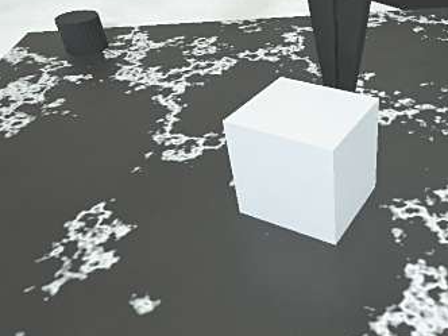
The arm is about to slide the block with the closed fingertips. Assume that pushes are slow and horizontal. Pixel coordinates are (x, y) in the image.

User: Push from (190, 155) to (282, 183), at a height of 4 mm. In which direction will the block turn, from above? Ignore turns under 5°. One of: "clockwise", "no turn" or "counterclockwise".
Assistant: no turn
